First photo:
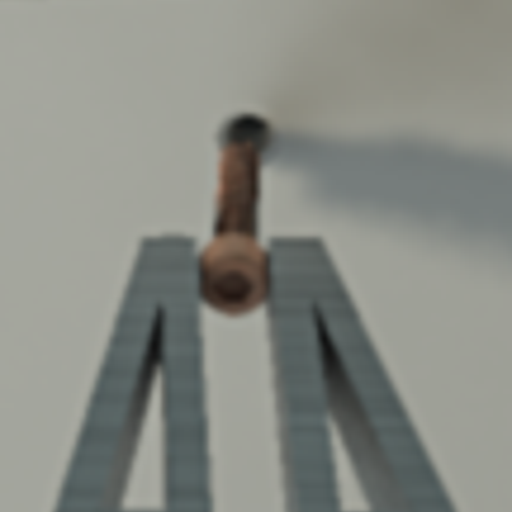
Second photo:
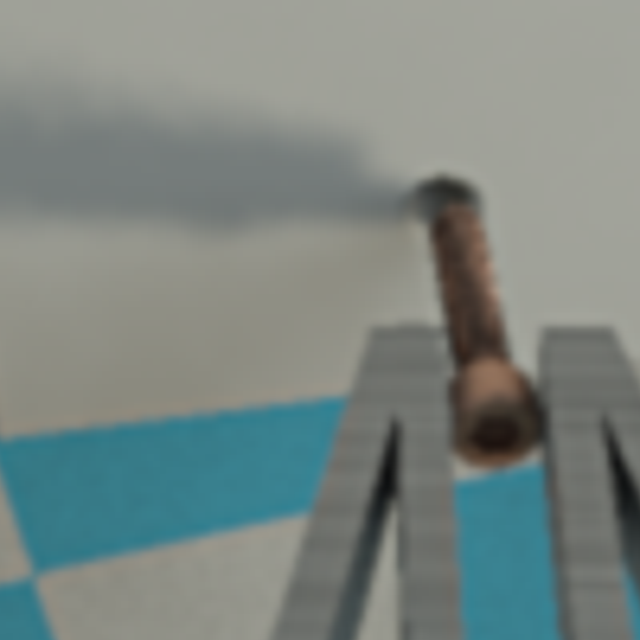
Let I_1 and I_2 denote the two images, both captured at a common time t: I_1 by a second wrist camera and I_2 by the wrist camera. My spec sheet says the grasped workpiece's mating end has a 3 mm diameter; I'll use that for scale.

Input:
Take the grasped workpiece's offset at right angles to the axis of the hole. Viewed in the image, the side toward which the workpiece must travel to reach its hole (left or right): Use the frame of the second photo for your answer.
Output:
Left
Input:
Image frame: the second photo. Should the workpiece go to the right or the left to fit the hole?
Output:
It should go to the left.
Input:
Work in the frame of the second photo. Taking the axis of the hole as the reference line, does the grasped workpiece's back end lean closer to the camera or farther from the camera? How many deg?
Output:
3° closer
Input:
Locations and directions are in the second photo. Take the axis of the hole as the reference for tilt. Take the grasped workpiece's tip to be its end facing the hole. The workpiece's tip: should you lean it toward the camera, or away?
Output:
toward
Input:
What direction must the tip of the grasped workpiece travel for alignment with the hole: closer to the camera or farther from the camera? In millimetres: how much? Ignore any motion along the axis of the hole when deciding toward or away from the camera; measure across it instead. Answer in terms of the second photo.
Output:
0.4 mm farther
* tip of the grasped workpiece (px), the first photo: (240, 160)
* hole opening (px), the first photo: (249, 139)
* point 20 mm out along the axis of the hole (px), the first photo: (238, 272)
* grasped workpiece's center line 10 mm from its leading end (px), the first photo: (236, 231)
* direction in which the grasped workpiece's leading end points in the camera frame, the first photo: [0.08, -0.31, 0.95]
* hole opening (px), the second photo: (440, 210)
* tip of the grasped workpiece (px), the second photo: (456, 229)
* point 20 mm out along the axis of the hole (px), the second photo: (489, 465)
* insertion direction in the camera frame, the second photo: [-0.08, -0.46, 0.89]
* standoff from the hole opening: 2.5 mm
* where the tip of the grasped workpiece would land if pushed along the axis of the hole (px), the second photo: (450, 201)
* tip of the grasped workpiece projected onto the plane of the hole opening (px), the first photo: (241, 145)
